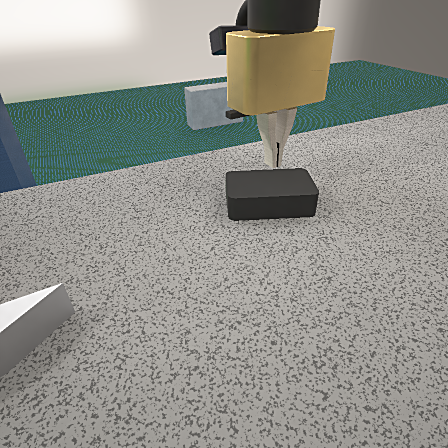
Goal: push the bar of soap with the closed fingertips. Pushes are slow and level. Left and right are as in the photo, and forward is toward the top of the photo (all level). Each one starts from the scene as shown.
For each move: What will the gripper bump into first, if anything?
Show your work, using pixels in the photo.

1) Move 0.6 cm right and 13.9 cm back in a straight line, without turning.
Path of the gripper's tip: (272, 164) to (302, 241)
Height above the table: 1.5 cm to 1.5 cm
After 2.2 cm, a finger hits the bar of soap at (276, 169).
Answer: The bar of soap

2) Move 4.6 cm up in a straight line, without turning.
Path of the gripper's tip: (272, 164) to (275, 123)
Height above the table: 1.5 cm to 6.1 cm
Nothing is in the way.
Answer: Nothing

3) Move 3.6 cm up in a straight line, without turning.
Path of the gripper's tip: (272, 164) to (274, 133)
Height above the table: 1.5 cm to 5.1 cm
Nothing is in the way.
Answer: Nothing

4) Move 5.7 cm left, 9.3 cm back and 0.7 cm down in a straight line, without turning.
Path of the gripper's tip: (272, 164) to (221, 217)
Height above the table: 1.5 cm to 0.8 cm
After 2.5 cm, a finger hits the bar of soap at (262, 169).
Answer: The bar of soap

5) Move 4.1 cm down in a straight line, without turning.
Path of the gripper's tip: (272, 164) to (270, 195)
Height above the table: 1.5 cm to -2.6 cm
After 1.6 cm, a finger hits the table at (268, 173).
Answer: The table
